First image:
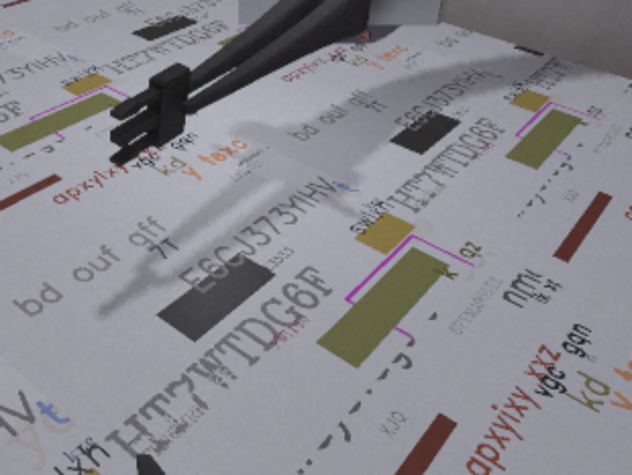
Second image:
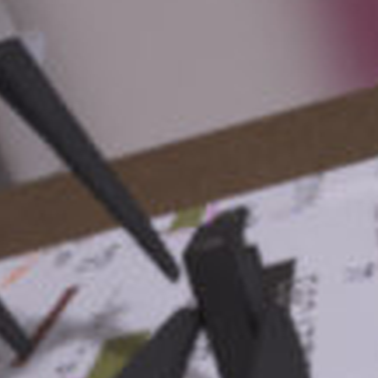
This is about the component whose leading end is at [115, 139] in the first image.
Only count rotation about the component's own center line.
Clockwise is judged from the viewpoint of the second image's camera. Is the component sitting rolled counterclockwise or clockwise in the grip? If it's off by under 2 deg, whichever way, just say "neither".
Counterclockwise

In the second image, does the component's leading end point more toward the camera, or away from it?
Away

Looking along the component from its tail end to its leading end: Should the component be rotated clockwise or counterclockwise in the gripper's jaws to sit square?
Clockwise
